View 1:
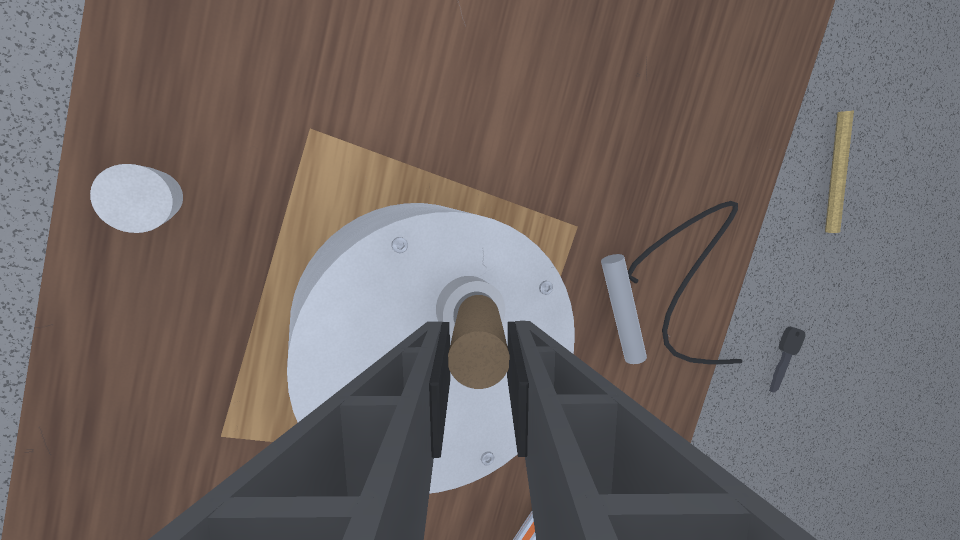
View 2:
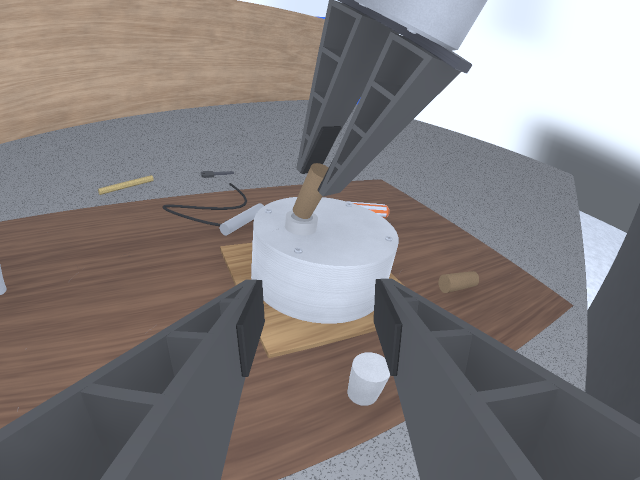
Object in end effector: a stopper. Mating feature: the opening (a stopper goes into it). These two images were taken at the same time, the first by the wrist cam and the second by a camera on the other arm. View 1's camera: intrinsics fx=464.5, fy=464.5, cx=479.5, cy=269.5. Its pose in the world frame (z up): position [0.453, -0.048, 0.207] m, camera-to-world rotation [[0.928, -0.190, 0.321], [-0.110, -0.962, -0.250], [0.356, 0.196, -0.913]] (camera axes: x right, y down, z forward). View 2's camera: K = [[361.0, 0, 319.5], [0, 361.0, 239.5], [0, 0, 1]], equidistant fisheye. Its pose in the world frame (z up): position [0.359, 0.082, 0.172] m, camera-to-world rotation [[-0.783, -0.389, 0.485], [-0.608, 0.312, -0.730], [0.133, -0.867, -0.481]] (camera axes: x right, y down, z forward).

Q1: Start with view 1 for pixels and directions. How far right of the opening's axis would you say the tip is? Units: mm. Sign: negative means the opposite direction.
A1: -0.1
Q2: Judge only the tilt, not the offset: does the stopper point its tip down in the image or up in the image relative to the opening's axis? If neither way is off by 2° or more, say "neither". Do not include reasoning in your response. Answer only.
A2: neither
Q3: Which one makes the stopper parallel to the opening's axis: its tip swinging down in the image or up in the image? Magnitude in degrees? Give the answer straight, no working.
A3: 1° down
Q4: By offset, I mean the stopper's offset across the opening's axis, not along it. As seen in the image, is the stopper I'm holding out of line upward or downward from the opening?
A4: upward
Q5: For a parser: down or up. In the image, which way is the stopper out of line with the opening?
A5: up
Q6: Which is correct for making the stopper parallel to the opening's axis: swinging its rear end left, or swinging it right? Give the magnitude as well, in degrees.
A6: 21° right
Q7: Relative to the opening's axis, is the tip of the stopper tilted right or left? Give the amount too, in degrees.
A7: 21° right
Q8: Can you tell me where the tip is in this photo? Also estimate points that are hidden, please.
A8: (478, 314)
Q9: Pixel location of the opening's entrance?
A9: (474, 313)
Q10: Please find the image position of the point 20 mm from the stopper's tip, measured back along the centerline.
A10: (478, 336)
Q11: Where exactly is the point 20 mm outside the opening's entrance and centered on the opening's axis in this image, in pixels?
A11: (497, 331)
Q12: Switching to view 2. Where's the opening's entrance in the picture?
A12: (302, 216)
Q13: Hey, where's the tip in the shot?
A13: (301, 212)
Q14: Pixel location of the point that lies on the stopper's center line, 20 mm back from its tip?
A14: (312, 191)
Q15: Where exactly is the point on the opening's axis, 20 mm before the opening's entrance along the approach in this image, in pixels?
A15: (305, 190)
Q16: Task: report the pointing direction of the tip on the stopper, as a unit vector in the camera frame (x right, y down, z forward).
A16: [-0.39, 0.67, 0.63]
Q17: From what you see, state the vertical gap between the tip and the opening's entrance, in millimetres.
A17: 3.9
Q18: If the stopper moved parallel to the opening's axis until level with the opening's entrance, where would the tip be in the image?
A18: (301, 217)
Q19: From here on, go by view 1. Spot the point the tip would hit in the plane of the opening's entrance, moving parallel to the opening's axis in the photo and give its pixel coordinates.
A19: (474, 311)
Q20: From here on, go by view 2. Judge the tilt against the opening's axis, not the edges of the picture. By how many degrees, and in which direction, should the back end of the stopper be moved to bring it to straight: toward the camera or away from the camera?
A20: 14°, away from the camera
